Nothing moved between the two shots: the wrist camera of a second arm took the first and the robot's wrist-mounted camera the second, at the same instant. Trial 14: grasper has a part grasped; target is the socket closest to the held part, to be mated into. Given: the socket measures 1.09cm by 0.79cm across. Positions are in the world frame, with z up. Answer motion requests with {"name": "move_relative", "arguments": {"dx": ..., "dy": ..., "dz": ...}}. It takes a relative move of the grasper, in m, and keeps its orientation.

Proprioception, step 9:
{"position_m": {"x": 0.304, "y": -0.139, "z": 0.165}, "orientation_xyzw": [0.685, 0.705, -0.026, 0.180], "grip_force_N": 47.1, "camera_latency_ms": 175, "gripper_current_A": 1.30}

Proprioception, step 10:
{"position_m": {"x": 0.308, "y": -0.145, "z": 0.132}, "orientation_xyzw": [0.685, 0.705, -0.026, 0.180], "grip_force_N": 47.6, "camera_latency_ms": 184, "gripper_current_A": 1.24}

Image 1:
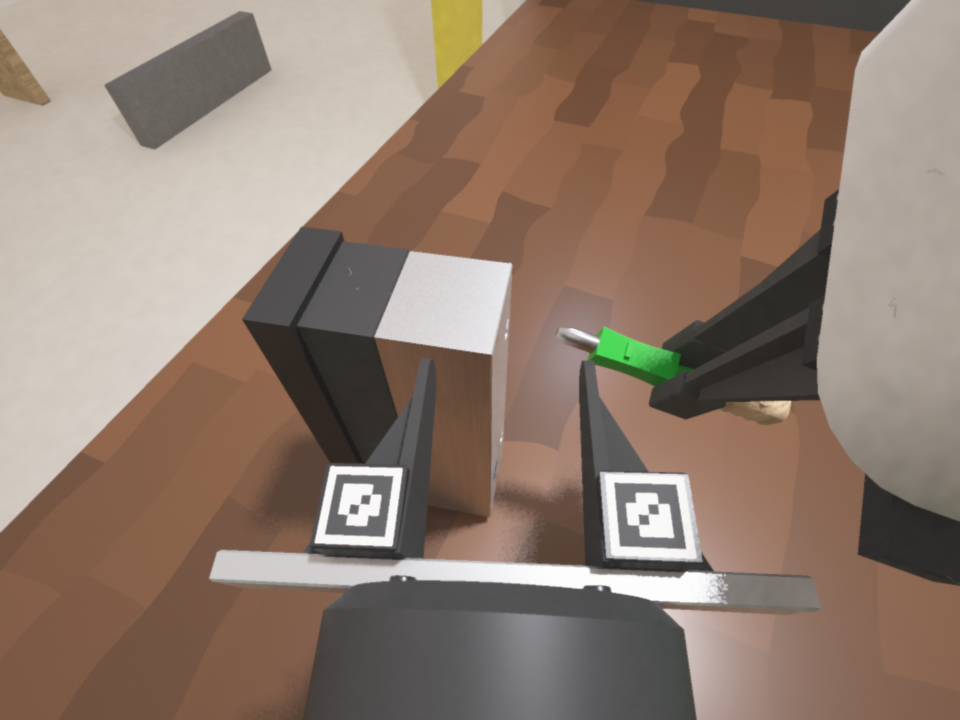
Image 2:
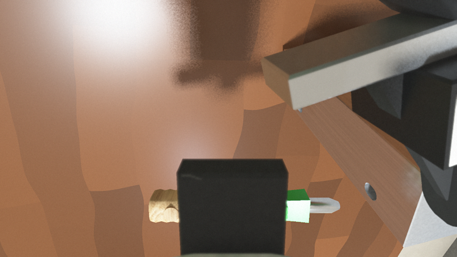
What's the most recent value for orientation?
[0.685, 0.705, -0.026, 0.180]
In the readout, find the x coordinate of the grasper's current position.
0.308
